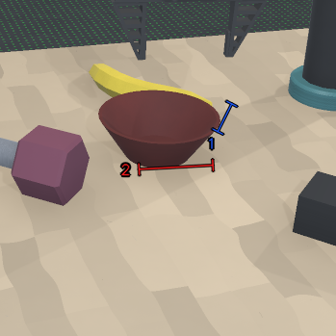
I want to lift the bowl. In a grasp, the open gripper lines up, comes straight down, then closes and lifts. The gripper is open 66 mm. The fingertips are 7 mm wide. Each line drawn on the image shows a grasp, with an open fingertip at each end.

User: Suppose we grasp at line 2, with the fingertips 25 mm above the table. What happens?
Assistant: The fingers miss it, and close on air.
